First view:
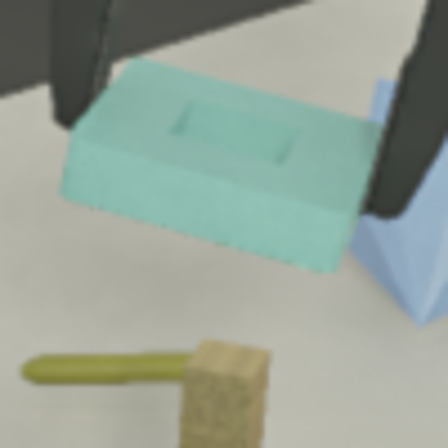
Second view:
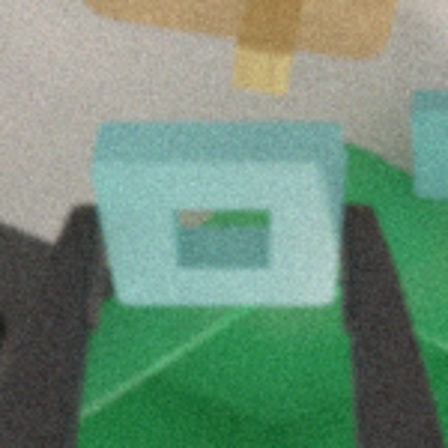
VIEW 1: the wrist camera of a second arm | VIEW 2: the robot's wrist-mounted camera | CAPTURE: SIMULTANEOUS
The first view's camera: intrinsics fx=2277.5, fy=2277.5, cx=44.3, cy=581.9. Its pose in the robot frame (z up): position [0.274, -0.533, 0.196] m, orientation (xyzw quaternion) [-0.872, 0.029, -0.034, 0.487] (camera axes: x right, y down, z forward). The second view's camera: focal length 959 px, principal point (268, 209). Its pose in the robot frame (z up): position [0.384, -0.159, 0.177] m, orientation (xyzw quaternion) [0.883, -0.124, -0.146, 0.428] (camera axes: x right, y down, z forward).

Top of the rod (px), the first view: (227, 358)
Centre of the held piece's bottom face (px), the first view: (222, 190)
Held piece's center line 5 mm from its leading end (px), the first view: (231, 153)
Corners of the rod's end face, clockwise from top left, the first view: (204, 337), (271, 350), (252, 379), (183, 366)
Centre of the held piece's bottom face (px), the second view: (223, 198)
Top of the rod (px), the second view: (260, 72)
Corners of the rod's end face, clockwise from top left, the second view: (234, 47), (291, 56), (286, 96), (231, 87)
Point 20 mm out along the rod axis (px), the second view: (240, 162)
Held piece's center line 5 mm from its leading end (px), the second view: (222, 224)
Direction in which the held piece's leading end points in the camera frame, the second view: [0.00, -0.78, 0.62]
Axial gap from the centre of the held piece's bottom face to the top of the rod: 24.8 mm
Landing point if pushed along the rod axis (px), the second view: (250, 85)
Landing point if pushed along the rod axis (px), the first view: (208, 366)
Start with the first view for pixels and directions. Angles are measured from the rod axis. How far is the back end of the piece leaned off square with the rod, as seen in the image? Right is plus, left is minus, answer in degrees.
9.0°
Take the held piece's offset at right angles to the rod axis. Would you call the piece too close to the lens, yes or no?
Yes
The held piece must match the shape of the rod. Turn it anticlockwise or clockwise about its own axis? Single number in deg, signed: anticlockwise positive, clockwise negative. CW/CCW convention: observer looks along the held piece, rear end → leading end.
-4.6
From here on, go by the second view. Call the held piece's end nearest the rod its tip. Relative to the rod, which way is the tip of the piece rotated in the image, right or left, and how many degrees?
Left, 8.3 degrees
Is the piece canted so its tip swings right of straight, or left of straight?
Left
